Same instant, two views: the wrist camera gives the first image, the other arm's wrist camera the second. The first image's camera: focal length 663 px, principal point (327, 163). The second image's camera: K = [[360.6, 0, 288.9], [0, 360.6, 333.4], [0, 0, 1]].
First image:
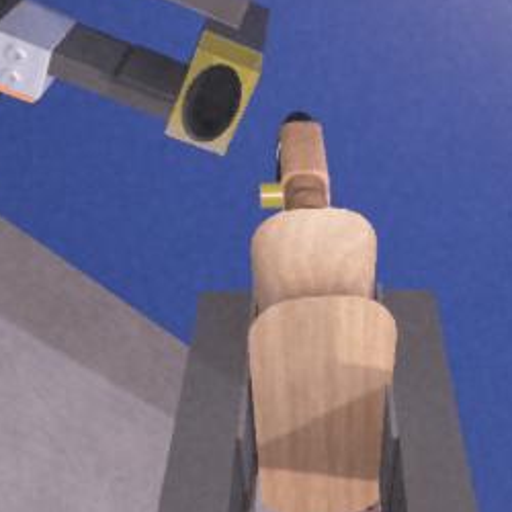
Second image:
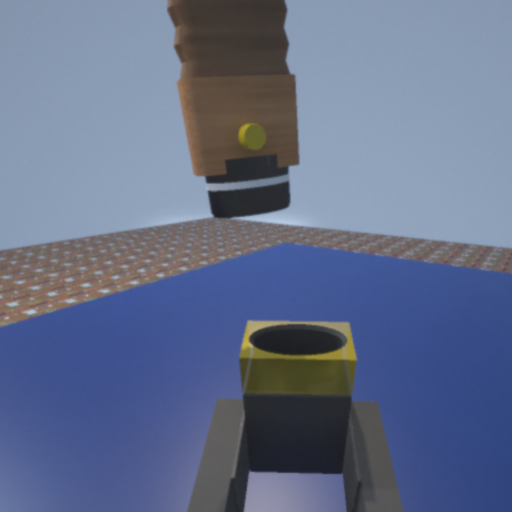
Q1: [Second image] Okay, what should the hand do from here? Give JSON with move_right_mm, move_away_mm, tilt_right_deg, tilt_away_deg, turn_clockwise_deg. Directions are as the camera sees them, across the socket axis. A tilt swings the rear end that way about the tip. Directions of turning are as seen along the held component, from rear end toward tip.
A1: {"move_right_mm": 11.1, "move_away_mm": -21.5, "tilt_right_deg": 4, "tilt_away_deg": -3, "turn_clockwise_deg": 24}

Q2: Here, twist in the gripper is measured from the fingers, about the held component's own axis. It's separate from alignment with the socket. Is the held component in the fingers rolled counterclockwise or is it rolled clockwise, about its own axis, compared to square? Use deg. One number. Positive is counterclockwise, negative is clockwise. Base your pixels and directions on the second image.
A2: 0.0

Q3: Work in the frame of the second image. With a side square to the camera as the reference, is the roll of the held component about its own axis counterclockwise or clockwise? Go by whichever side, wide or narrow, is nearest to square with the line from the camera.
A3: counterclockwise
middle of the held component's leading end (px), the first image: (299, 150)
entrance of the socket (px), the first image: (211, 104)
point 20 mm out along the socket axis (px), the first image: (200, 145)
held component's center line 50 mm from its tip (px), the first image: (312, 304)
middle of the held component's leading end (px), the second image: (252, 211)
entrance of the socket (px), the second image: (297, 338)
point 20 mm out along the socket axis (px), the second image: (299, 266)
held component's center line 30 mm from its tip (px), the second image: (236, 72)
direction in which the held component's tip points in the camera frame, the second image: [0.06, 0.86, 0.51]
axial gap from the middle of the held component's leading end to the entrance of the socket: 26.7 mm
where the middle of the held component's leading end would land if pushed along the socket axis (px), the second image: (257, 300)
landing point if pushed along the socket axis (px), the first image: (301, 95)
